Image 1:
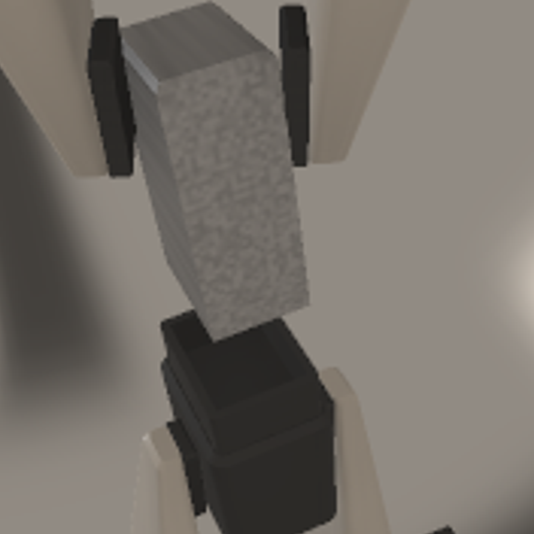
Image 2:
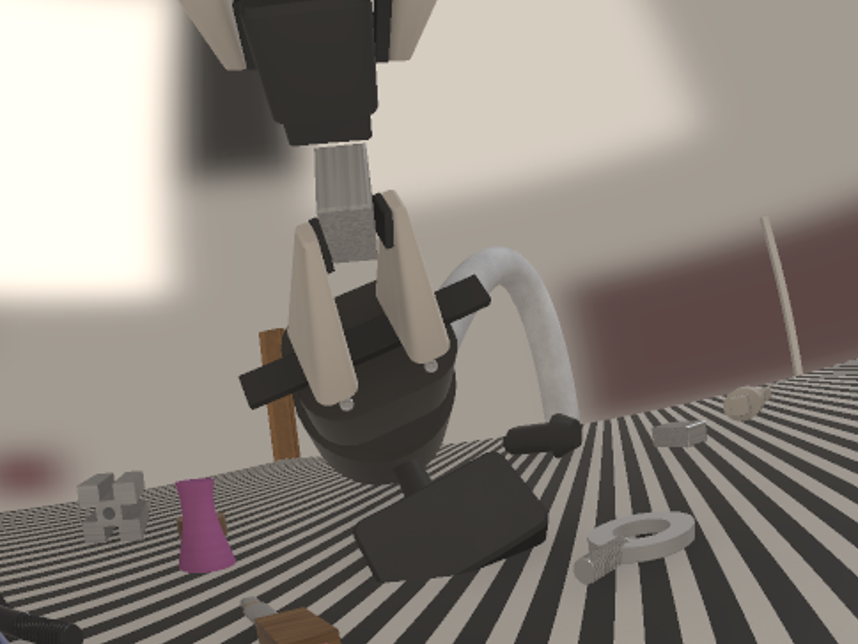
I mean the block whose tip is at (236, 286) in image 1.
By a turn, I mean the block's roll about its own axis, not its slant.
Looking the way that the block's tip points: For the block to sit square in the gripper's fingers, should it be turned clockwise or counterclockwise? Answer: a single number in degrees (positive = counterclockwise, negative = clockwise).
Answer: -20.6
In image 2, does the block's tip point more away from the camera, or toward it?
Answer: Toward
